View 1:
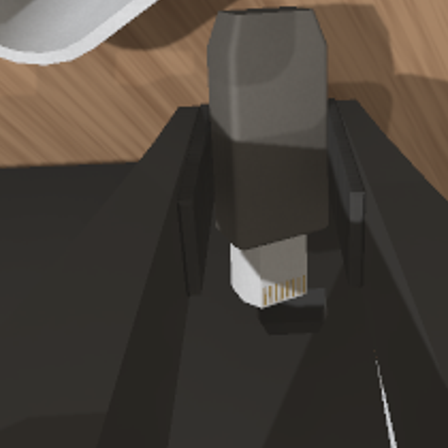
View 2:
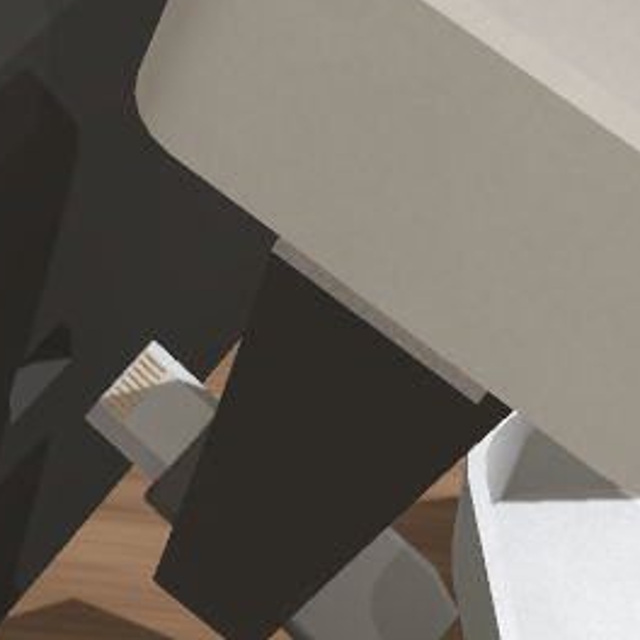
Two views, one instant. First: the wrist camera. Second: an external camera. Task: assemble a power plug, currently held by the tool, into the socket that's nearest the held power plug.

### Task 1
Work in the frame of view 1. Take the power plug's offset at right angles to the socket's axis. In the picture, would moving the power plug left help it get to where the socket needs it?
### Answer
No
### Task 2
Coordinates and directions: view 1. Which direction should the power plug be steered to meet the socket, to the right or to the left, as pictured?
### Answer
It should be steered to the right.
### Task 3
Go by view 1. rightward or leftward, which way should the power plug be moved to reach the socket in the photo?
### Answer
rightward
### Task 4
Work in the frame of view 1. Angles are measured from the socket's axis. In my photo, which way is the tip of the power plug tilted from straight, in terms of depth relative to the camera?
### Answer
Toward the camera
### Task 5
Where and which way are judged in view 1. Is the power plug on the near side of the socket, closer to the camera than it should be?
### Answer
Yes
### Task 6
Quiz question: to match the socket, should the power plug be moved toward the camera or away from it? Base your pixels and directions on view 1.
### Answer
Away from it
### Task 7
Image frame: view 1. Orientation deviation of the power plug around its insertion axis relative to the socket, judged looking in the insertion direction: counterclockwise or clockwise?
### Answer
counterclockwise
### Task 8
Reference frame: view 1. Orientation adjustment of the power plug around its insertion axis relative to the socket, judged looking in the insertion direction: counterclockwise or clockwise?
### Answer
clockwise
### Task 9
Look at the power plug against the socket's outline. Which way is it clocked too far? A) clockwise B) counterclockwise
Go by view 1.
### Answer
B
